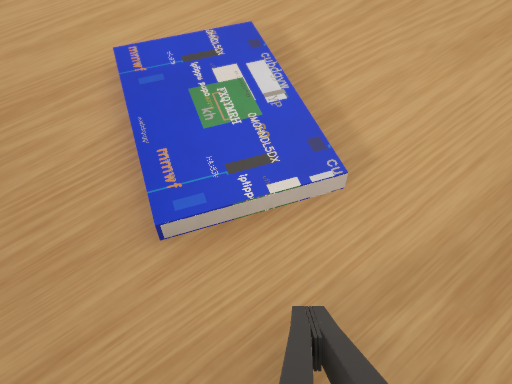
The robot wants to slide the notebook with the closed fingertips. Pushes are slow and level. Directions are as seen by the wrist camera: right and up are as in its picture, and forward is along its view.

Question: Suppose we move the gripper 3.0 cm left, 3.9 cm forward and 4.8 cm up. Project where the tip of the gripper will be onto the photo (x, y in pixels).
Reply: (231, 189)

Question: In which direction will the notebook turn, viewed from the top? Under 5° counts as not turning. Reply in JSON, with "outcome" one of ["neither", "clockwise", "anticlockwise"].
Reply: {"outcome": "neither"}

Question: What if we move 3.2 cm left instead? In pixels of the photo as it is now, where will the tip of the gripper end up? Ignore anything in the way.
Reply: (220, 320)

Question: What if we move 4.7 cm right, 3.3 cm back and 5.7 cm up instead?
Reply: (488, 155)
